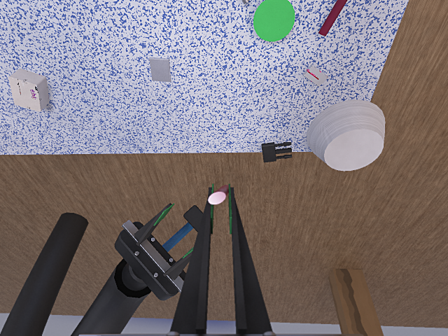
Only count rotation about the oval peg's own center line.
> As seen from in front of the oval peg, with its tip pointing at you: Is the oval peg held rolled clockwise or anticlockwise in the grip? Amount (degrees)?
clockwise, 22°
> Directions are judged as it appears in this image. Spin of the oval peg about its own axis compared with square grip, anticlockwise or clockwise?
anticlockwise
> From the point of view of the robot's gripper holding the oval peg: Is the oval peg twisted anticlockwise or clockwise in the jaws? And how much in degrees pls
anticlockwise, 22°
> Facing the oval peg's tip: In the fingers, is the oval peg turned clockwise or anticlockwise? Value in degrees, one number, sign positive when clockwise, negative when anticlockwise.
22
